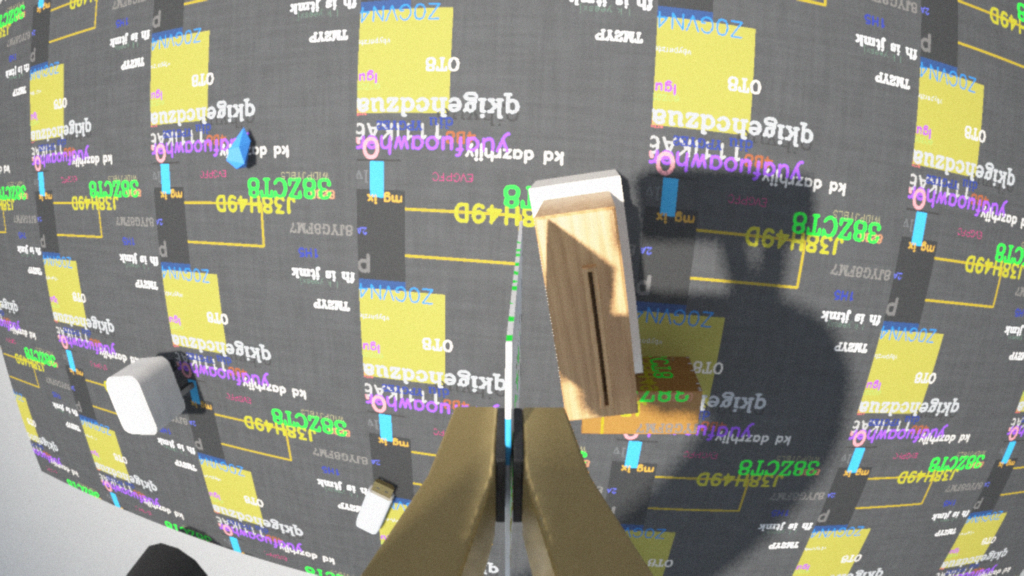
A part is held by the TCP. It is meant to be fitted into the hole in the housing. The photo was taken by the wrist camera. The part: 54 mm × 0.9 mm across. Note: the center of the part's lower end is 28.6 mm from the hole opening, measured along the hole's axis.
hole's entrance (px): (599, 342)
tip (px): (520, 305)
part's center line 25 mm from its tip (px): (517, 338)
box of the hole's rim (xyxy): [587, 273, 608, 404]
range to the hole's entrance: 20.5 cm
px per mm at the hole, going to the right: 2.7
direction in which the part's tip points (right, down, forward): [0.04, -0.33, 0.94]
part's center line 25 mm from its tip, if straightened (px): (509, 335)
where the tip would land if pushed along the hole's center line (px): (529, 280)
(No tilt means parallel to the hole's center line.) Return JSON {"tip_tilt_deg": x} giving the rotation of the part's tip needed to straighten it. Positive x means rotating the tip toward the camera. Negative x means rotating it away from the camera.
{"tip_tilt_deg": -2}
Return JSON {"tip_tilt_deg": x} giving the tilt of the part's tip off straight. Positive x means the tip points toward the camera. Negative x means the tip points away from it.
{"tip_tilt_deg": 2}
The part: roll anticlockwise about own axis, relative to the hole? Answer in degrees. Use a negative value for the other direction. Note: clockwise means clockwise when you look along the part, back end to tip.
-11
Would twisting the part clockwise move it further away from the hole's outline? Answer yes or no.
Yes
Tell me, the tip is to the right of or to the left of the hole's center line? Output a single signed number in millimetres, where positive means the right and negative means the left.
-28
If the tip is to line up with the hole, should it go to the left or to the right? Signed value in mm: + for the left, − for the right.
-28
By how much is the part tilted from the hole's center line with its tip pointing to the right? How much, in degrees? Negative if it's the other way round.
-5
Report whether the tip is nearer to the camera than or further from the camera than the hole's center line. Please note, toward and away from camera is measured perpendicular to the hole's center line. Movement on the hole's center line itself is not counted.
nearer
